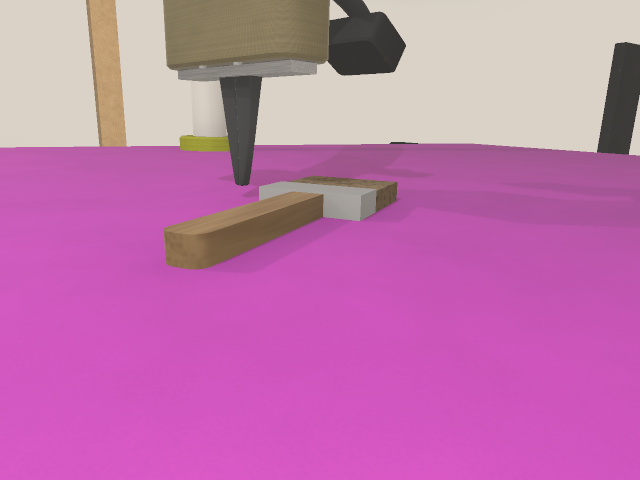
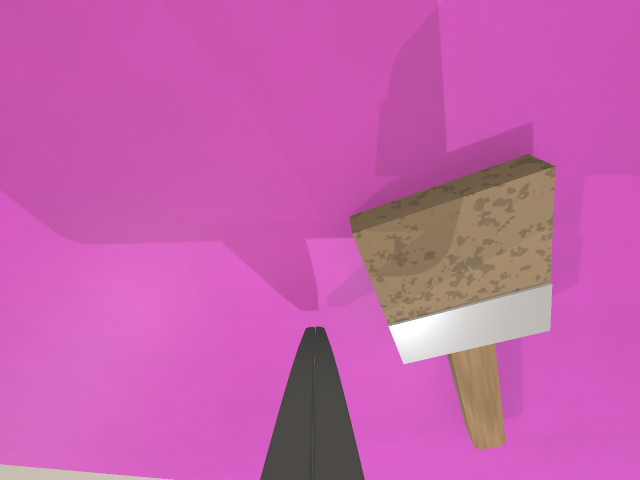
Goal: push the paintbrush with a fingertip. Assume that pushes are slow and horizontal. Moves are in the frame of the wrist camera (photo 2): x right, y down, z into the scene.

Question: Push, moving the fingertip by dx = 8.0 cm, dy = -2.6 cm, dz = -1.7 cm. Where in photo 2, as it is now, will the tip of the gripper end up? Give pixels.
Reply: [535, 272]

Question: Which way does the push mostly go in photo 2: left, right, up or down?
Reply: right

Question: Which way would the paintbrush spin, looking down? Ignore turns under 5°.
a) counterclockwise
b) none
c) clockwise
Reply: c
